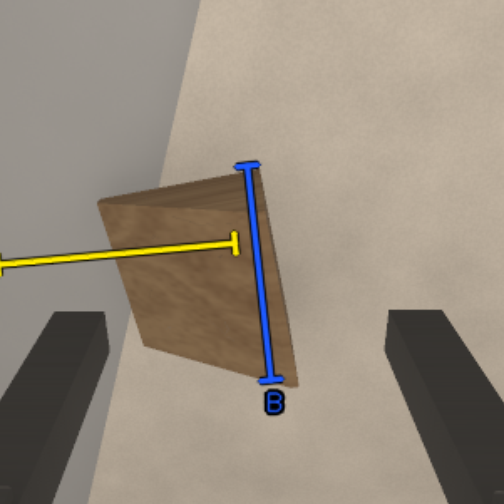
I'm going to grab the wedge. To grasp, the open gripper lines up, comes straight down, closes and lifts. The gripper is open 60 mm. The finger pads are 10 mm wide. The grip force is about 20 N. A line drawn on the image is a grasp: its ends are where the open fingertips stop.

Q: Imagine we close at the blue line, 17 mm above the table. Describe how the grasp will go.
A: It's held firmly, and lifts cleanly.
